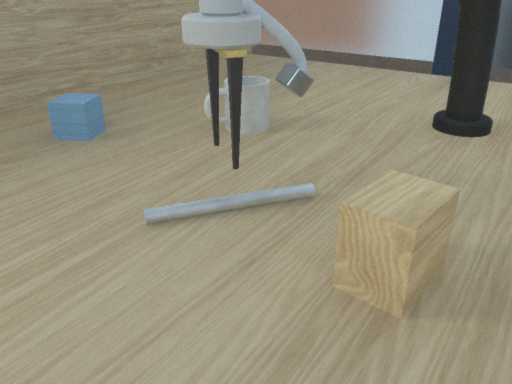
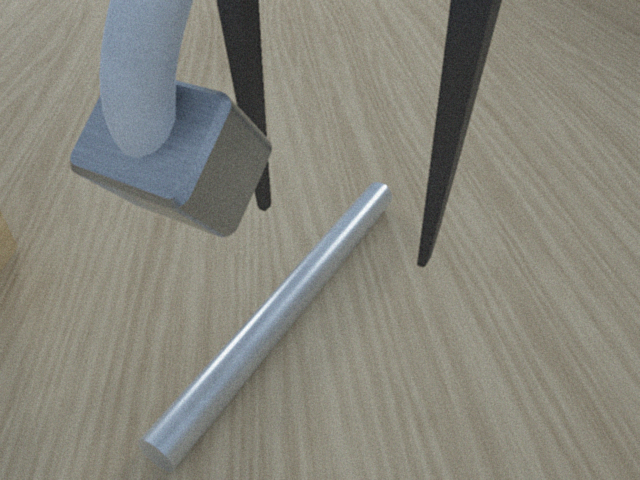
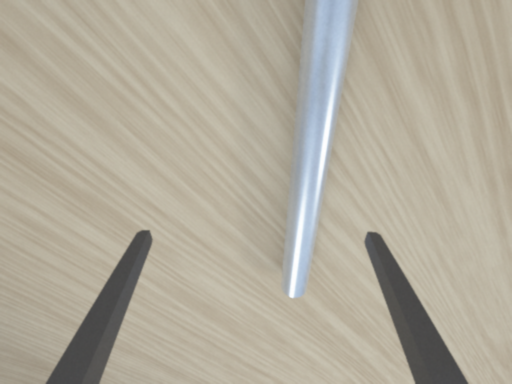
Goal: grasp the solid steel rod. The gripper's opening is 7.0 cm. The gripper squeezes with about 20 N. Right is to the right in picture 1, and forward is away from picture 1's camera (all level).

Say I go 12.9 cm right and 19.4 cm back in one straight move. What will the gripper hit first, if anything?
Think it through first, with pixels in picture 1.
Path of the gripper's tip: (225, 156) to (391, 256)
Height above the table: 5.4 cm to 5.4 cm
After 14.6 cm, a finger hits the block at (340, 201).
Answer: The block
